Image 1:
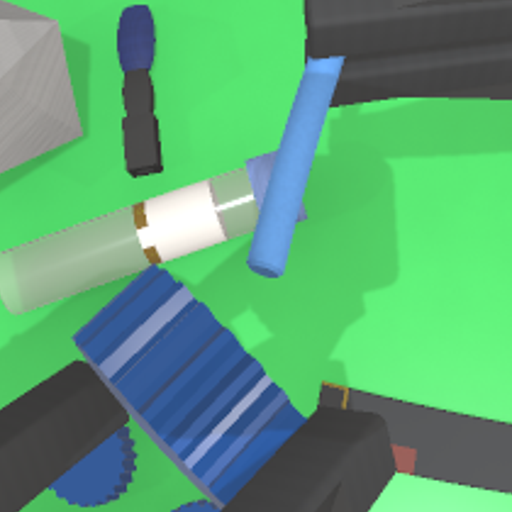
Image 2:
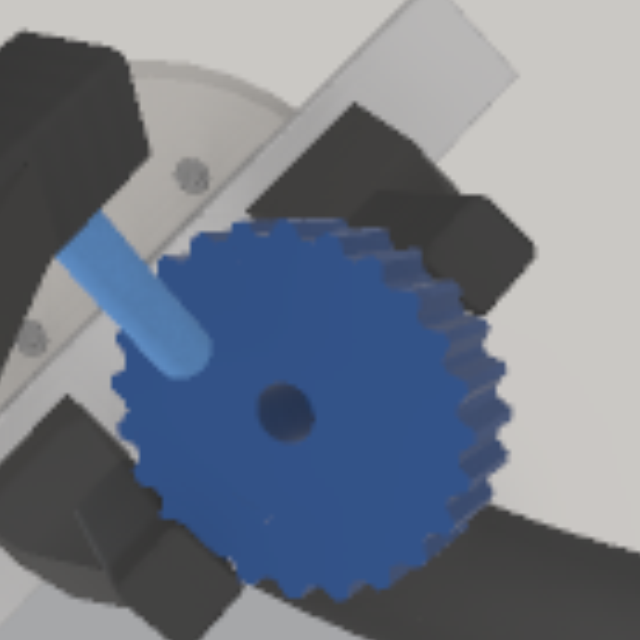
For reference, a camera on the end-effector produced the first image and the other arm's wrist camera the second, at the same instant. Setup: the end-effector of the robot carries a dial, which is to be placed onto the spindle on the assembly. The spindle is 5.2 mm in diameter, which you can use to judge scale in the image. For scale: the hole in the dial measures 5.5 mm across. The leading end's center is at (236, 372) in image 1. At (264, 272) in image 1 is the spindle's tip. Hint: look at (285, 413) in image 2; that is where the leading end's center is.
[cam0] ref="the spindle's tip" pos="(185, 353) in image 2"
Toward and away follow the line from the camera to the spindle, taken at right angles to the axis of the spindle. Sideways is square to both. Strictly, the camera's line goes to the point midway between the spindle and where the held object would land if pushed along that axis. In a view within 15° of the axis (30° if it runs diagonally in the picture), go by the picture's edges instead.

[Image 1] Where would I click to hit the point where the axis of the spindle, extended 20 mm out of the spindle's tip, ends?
(233, 425)
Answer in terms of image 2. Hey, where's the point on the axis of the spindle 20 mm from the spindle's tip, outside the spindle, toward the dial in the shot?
(281, 450)
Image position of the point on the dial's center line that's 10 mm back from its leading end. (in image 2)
(323, 398)
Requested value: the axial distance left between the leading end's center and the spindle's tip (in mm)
13.0 mm
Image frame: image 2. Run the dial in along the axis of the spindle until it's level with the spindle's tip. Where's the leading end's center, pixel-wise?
(223, 347)
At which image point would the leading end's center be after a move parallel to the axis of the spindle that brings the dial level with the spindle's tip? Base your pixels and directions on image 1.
(257, 277)
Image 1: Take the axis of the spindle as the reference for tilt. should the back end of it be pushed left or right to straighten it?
right
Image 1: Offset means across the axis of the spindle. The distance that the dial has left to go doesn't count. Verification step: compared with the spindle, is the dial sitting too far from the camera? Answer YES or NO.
YES
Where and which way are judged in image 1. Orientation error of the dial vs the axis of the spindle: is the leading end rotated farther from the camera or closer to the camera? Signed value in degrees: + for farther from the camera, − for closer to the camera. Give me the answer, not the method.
2
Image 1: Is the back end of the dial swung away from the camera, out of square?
No
